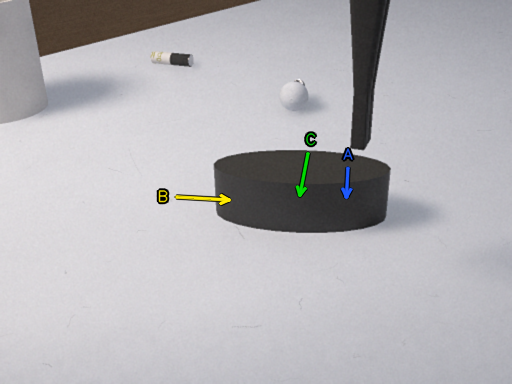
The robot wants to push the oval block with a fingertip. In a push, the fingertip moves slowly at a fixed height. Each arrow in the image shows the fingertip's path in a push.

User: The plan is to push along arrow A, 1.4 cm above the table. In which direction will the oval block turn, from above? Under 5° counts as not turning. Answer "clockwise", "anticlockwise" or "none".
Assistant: clockwise
